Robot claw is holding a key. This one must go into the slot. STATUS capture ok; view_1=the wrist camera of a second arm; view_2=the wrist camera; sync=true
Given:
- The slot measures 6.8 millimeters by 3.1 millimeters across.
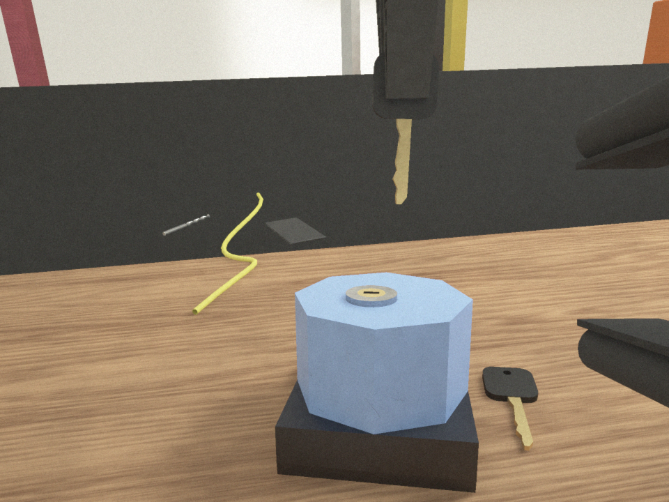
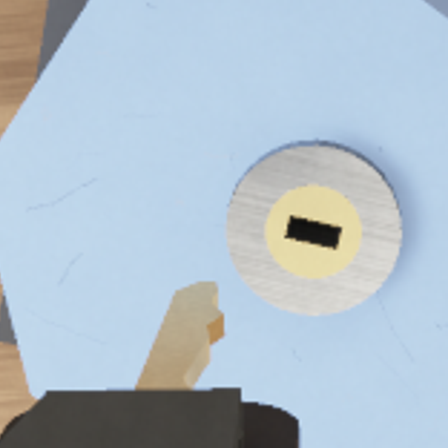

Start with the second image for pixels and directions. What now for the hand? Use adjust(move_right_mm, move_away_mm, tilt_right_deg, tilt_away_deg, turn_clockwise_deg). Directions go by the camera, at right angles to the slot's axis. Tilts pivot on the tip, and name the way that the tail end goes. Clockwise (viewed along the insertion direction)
adjust(10.7, 3.9, 2, 0, 14)
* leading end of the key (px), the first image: (398, 203)
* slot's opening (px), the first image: (371, 292)
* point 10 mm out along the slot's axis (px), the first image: (371, 270)
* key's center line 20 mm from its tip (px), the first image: (401, 153)
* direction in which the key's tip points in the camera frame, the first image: [-0.03, 0.97, 0.22]
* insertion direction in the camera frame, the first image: [0.01, 0.97, 0.23]
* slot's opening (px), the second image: (313, 232)
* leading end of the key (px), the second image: (209, 292)
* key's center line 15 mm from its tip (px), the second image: (190, 343)
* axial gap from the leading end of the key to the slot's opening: 38.9 mm
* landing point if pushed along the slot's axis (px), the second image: (233, 188)
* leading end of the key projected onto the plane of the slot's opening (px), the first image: (396, 296)
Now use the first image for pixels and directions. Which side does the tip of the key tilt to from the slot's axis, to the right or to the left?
left
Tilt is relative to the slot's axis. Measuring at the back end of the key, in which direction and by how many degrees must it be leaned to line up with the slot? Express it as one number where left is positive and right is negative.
+2°
